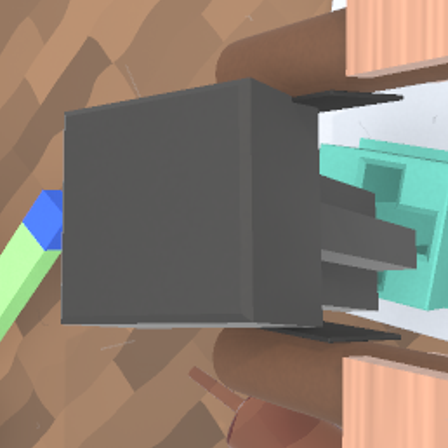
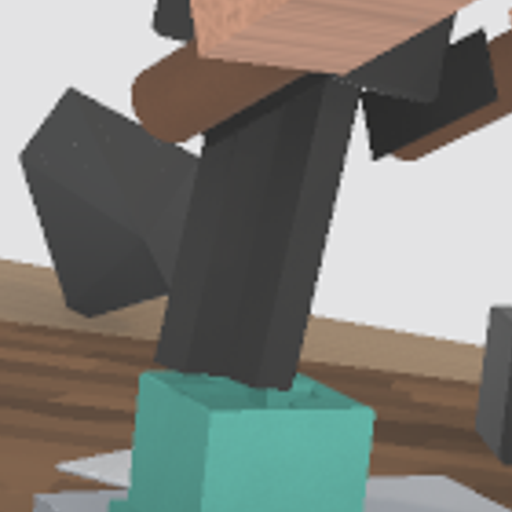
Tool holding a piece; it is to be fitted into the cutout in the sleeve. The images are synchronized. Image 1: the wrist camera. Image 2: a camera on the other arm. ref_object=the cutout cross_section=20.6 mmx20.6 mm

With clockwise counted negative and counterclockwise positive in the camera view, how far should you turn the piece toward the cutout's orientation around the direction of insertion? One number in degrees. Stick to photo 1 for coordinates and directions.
-16°

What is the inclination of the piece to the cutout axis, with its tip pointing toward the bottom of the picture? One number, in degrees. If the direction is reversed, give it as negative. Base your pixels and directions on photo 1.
6

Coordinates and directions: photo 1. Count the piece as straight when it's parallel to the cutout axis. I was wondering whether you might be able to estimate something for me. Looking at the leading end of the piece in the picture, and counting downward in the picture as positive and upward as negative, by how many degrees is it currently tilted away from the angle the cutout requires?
+6°

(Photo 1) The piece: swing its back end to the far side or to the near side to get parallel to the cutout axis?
Far side

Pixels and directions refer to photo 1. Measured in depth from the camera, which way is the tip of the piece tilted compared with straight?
Away from the camera

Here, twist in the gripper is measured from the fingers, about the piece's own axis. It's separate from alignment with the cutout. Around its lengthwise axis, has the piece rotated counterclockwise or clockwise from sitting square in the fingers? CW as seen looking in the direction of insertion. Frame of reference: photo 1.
Counterclockwise

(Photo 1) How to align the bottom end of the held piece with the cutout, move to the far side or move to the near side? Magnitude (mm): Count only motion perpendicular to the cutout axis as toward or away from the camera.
1 mm to the near side

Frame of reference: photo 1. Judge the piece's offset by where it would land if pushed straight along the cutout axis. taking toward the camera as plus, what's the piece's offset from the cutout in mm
-1 mm

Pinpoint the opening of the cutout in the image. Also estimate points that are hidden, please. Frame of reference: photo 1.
x=371, y=223

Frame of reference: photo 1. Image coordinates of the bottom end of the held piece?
x=358, y=252

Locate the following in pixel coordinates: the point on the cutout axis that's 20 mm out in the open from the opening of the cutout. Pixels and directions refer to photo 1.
x=316, y=224

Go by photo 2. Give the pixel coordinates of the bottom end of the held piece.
x=225, y=371

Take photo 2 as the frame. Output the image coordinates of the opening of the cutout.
x=257, y=390

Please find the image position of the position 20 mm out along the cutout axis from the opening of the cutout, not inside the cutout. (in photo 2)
x=271, y=255

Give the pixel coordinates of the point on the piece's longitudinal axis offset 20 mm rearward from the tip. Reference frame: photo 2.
x=256, y=237

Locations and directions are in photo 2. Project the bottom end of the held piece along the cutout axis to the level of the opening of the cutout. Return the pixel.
x=223, y=390

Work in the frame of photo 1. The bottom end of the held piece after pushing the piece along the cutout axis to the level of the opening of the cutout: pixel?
x=365, y=252

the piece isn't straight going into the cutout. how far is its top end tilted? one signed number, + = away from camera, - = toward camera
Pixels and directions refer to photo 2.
+2°
